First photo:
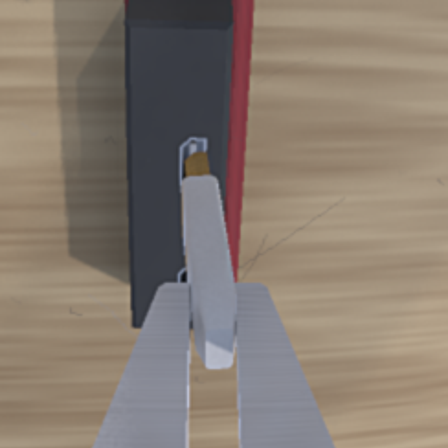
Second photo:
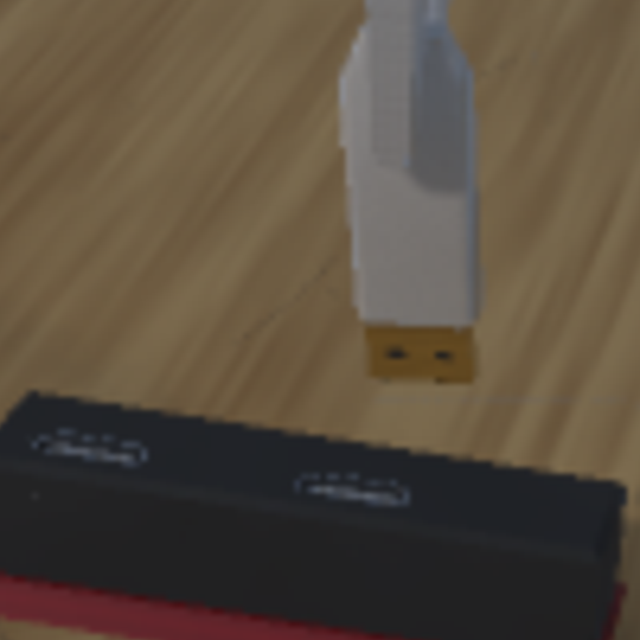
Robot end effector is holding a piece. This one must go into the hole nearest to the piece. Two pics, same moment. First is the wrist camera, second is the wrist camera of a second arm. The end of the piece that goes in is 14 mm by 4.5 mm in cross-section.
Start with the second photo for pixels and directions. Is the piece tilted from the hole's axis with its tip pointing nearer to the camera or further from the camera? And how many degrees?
Further, 4.5 degrees

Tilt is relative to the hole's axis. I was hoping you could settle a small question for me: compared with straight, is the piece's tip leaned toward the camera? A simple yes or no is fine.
No

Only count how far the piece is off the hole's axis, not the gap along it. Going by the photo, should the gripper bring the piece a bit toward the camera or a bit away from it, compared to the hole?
A bit away from the camera, 3 mm.

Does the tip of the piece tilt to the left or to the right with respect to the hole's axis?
Right

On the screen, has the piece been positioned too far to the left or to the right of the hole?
It has been positioned too far to the right.

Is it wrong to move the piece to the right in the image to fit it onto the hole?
Yes

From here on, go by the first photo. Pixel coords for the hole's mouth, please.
(192, 166)

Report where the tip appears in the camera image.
(195, 178)

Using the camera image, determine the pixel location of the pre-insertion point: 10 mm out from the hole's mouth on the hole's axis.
(191, 190)

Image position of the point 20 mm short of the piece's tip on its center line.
(204, 242)

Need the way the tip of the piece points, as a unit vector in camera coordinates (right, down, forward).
[-0.10, -0.59, 0.80]

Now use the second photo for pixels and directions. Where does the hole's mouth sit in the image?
(354, 488)

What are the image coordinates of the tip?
(424, 374)

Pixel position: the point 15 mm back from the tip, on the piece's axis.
(418, 271)

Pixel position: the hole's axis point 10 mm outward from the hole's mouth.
(356, 422)

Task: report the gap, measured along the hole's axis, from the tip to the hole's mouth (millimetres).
19 mm

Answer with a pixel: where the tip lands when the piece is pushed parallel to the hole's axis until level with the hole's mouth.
(417, 500)

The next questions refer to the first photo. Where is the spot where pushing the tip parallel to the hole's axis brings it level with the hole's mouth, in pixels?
(196, 132)

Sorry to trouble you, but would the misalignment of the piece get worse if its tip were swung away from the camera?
No
